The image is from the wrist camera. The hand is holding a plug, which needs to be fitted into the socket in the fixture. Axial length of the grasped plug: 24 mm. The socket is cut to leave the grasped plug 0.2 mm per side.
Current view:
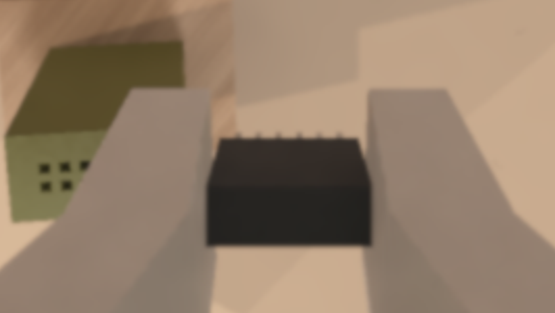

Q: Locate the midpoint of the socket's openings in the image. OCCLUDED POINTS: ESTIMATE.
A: [96, 174]

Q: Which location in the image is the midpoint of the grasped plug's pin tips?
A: [288, 145]

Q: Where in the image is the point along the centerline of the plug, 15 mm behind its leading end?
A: [289, 186]

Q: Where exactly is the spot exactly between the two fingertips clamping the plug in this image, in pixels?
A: [289, 178]

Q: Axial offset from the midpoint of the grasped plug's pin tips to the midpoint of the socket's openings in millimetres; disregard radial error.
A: 3.6 mm

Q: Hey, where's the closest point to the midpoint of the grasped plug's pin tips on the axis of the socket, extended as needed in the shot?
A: [92, 188]

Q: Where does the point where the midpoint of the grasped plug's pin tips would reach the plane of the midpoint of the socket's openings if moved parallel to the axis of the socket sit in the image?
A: [285, 133]

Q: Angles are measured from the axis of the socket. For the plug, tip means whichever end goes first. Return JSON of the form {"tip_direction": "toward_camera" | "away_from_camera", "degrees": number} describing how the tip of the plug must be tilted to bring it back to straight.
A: {"tip_direction": "toward_camera", "degrees": 9}

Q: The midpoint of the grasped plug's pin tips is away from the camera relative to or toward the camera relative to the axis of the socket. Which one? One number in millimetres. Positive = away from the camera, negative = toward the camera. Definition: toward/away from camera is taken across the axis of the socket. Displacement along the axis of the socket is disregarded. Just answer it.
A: -5.0

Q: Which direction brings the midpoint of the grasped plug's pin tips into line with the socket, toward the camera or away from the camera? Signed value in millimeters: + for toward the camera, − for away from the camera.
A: -5.0

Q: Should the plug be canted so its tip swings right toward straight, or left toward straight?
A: Left
